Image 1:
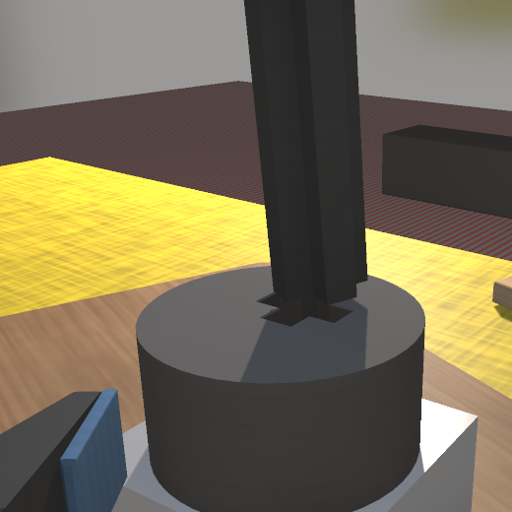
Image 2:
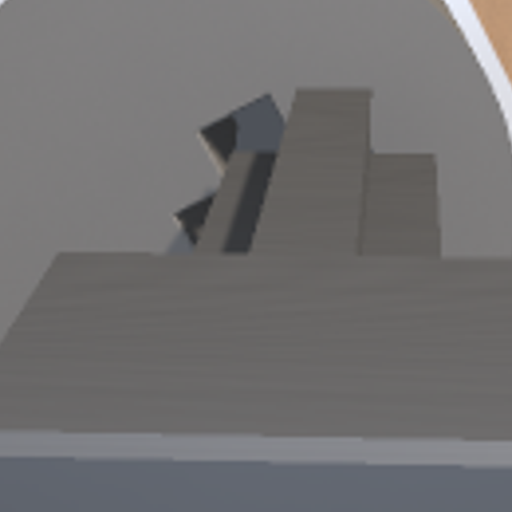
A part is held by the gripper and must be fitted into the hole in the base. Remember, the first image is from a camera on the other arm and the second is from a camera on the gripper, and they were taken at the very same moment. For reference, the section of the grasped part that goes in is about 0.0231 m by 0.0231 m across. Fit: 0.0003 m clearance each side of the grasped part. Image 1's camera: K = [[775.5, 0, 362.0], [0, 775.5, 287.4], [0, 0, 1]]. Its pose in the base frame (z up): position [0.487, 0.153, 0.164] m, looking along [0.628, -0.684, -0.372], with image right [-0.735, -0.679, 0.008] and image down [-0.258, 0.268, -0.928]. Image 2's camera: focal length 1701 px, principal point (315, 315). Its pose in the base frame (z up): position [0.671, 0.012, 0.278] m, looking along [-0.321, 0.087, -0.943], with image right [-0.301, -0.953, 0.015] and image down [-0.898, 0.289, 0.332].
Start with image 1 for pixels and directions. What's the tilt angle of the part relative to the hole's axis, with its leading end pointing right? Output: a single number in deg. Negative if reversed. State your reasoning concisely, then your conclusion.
Leading end at (321, 285)
50 mm back along its center line: (306, 89)
If it were straight, that would be at (318, 87)
The difference has a component of 12.2 px left
At about 4.29 px/mm, that's 12.2 / 4.29 = 2.8 mm
Its tail end leans asin(2.8 / 50) = 3° that way, so its leading end points right
=> 3
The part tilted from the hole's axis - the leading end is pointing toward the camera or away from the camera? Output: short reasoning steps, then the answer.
If it were straight, the part would be seen about 68° from end-on
It's seen about 66° from end-on
Its tail end leans 68 - 66 = 2° toward the camera, so its leading end points away from the camera
=> Away
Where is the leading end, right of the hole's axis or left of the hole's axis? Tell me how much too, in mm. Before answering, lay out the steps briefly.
Leading end at (321, 285), hole at (305, 305)
Gap along the axis ≈ 3.3 mm
Pushed straight in, it lands at (321, 297)
Its miss has a component of 16.2 px right
Scale that way ≈ 3.9 px/mm
Offset = 16.2 / 3.9 = 4.2 mm
=> Right, 4.2 mm
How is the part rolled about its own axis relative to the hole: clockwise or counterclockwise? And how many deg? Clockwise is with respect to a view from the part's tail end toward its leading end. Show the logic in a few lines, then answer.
Across its leading end, its midline runs from (280, 296) to (359, 275)
Matched to the hole, that would run from (294, 302) to (345, 270)
So it's rolled about 28° clockwise
=> Clockwise, 28 degrees
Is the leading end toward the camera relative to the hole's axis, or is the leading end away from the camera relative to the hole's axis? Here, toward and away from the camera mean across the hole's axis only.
Away
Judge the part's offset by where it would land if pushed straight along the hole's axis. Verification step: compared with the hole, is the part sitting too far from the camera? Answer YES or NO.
YES
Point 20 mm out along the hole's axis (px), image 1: (303, 230)
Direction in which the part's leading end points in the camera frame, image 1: [0.05, 0.91, 0.41]
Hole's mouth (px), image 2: (282, 202)
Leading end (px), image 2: (333, 188)
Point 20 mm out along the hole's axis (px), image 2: (281, 253)
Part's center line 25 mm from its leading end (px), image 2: (323, 254)
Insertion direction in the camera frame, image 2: [-0.02, -0.33, 0.94]
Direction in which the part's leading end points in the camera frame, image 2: [0.05, -0.34, 0.94]
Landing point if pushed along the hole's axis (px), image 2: (332, 180)
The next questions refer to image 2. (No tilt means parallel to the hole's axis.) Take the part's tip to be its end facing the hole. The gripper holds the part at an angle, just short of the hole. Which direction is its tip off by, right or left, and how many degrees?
Right, 4 degrees
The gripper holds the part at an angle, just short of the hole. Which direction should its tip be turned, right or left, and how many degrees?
Left, 4 degrees
